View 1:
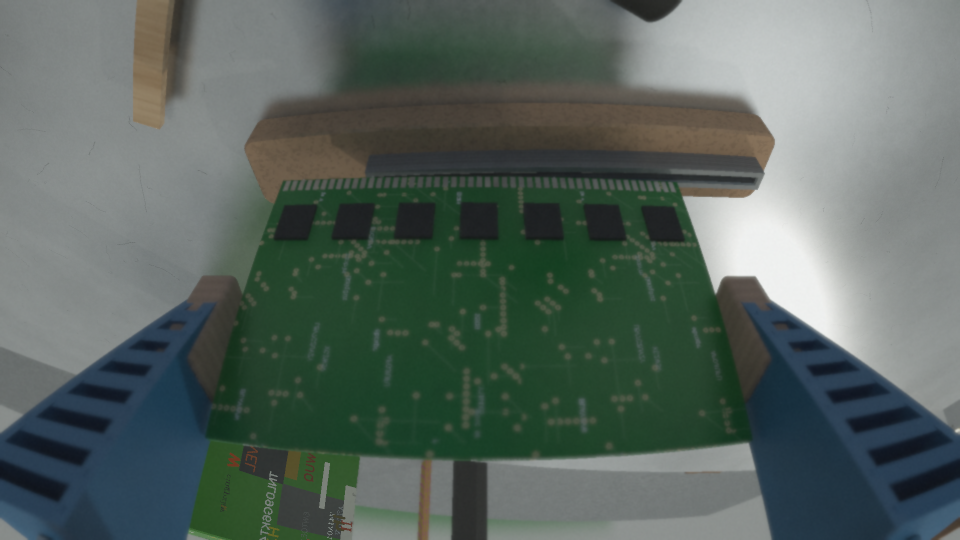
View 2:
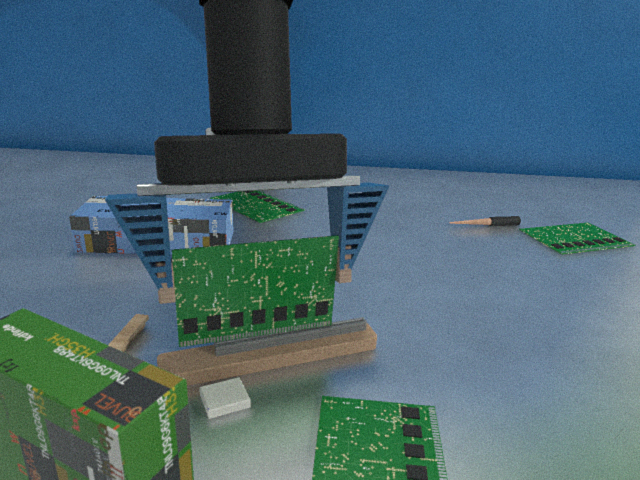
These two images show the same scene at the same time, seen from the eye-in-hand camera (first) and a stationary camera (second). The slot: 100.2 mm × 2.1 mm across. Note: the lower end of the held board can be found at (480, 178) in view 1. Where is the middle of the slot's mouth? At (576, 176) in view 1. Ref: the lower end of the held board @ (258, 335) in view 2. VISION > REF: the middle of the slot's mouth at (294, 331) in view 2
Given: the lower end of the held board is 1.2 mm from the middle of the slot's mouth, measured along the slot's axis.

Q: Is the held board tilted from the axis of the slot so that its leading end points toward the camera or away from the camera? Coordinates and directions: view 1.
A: toward
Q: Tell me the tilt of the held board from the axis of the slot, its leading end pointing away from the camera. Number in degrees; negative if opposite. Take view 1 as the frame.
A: -2
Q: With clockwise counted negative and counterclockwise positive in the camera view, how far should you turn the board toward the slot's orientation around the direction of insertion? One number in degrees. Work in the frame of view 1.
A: +2°
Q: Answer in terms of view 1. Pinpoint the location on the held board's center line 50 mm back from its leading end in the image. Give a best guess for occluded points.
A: (478, 369)
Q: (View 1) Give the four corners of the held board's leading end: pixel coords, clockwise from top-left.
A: (292, 179), (667, 181), (665, 185), (294, 184)
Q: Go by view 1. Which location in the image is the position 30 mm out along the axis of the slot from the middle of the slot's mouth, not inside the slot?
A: (595, 272)
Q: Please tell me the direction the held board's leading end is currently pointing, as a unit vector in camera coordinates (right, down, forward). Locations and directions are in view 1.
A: [0.00, -0.80, 0.60]
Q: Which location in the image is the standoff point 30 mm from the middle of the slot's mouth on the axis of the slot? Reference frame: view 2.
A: (295, 291)
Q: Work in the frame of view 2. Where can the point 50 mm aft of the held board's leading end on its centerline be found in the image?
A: (259, 267)
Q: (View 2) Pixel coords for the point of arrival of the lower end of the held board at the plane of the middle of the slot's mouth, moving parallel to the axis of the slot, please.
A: (258, 336)
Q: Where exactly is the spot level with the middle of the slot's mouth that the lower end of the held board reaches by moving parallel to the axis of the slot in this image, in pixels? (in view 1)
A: (480, 175)
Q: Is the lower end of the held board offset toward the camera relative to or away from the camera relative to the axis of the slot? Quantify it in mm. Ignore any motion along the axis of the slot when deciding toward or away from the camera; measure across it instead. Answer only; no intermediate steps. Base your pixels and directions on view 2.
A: toward, 6.0 mm
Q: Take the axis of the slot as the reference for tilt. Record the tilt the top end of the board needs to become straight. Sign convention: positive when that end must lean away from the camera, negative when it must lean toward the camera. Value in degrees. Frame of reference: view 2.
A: 2°
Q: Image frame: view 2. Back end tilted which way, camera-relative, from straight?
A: Toward the camera.
